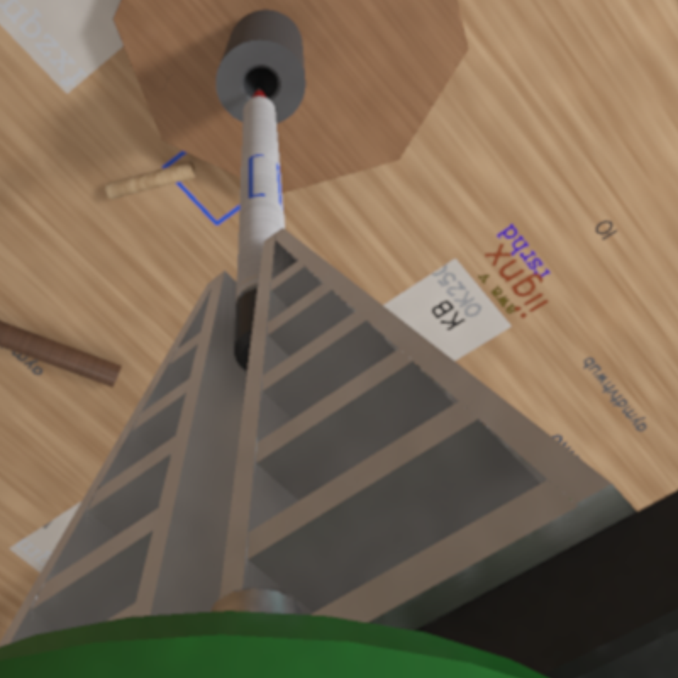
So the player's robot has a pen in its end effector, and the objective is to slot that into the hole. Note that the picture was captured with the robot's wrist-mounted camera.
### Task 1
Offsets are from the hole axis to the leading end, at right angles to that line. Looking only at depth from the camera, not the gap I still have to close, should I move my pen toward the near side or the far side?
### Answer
Toward the near side.

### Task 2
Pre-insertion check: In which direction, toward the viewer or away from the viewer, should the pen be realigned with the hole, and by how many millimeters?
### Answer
Toward the viewer, 1.1 mm

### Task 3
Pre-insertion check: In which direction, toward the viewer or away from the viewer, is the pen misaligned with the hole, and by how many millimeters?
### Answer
Away from the viewer, 1.1 mm

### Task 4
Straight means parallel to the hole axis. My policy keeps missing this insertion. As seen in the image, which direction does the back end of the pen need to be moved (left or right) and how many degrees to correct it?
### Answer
Left, 3 degrees

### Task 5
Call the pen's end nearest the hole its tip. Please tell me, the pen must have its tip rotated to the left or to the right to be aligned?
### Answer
To the right.

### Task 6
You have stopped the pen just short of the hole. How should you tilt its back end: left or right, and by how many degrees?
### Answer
Left, 3°
